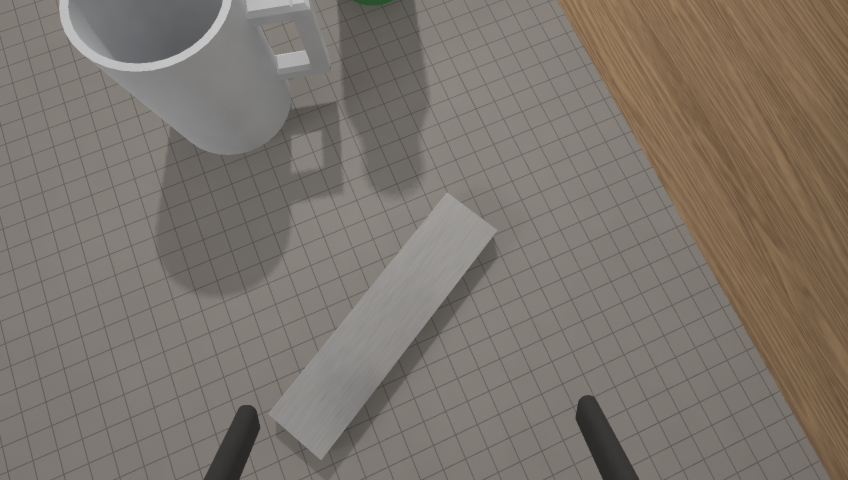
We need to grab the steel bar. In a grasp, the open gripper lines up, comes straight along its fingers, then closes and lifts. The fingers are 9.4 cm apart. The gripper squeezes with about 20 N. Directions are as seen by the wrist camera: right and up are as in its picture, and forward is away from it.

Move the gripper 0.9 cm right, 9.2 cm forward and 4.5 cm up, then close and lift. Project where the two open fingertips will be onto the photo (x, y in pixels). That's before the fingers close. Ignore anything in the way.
(346, 253) and (528, 250)

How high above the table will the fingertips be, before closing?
1.4 cm

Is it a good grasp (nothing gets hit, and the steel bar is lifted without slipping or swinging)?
No
